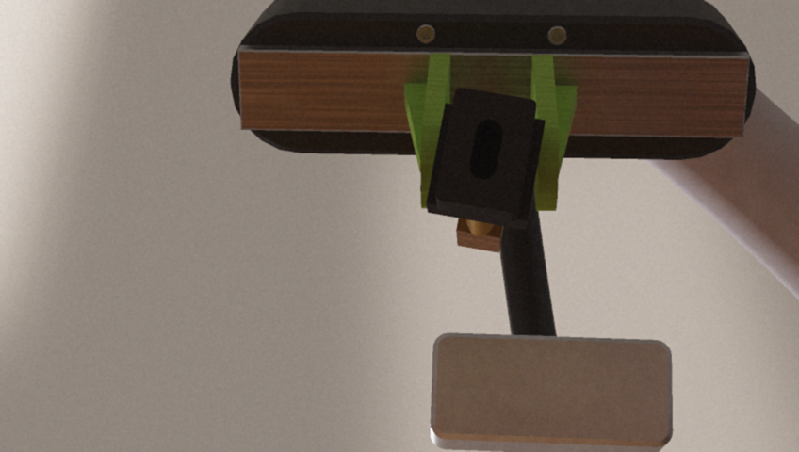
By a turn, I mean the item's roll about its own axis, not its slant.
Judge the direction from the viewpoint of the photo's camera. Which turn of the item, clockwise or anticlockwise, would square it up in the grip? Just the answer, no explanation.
anticlockwise
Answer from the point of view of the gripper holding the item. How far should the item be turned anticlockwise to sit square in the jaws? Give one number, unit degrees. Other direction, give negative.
-9.0
